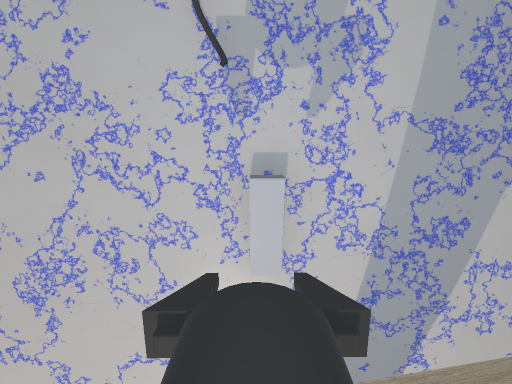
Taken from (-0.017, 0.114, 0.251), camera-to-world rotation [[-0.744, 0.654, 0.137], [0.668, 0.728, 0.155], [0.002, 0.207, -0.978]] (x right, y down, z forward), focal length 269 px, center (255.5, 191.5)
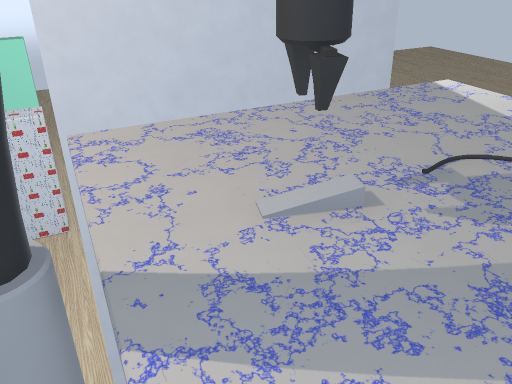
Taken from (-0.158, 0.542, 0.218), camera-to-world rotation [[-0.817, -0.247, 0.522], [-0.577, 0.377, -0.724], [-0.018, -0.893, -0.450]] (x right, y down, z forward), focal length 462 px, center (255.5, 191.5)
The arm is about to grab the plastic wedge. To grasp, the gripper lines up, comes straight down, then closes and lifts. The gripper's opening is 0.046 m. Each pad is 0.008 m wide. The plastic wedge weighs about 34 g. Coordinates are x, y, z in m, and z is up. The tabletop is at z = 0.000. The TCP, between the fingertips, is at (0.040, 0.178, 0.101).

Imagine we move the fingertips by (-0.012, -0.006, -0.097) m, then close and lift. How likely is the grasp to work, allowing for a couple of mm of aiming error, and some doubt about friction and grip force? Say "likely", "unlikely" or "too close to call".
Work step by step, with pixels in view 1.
Open fingertips: (237, 214) and (285, 213)
Their height above the table: 0.004 m
Way in: clear.
The fingers overlap it by 0.011 m from their tips.
Width at the pads: 0.030 m
Once gripped, the pads press on it head-on.
Weight: about 34 g
Center of mass: (266, 215), 0.001 m horizontally from the middle of where it's gripped
The pads can hold that.
Answer: likely

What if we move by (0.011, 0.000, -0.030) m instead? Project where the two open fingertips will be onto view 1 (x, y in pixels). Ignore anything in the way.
(213, 266) and (276, 266)

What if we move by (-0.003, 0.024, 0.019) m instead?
(247, 322) and (329, 322)
